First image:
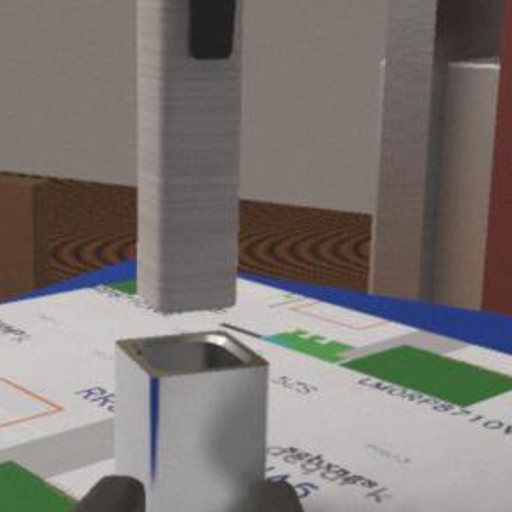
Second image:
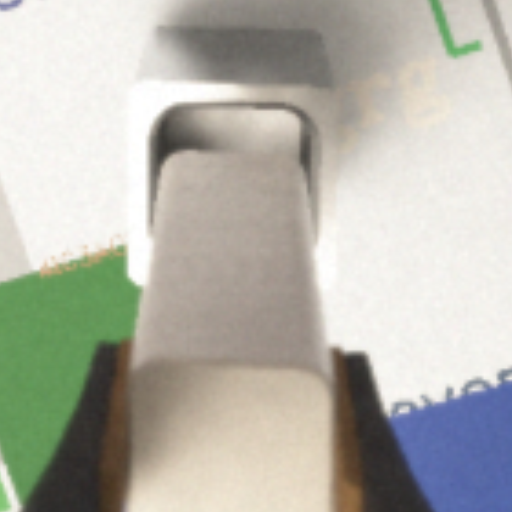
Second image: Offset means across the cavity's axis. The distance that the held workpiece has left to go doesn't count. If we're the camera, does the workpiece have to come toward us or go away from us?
toward us
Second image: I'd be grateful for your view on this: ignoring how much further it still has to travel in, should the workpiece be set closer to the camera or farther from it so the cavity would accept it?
closer
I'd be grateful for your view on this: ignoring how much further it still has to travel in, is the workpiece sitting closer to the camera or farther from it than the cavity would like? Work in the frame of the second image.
farther
